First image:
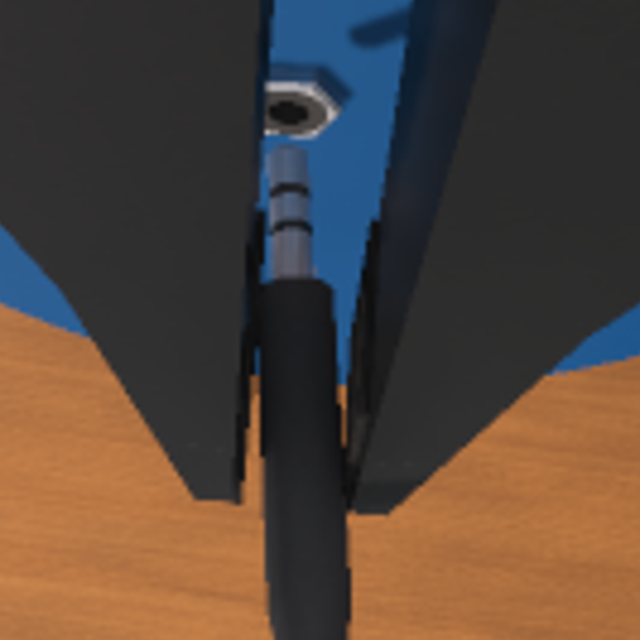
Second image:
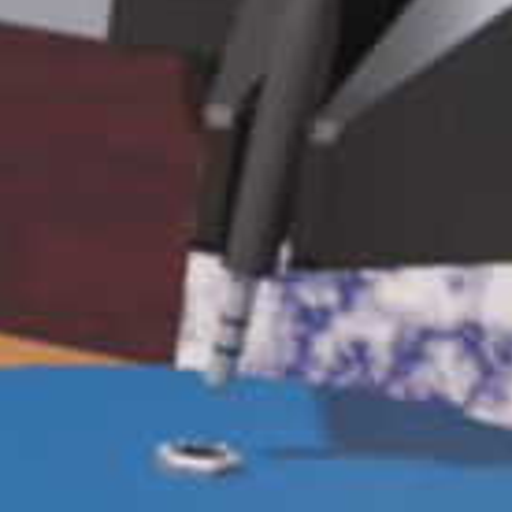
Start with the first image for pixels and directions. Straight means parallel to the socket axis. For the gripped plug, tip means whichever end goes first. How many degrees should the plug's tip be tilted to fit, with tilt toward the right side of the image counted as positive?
7°
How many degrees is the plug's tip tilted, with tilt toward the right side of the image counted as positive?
-7°
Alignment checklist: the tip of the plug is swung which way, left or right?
left
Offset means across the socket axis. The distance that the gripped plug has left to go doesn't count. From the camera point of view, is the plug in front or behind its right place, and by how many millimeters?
In front, 4.3 mm
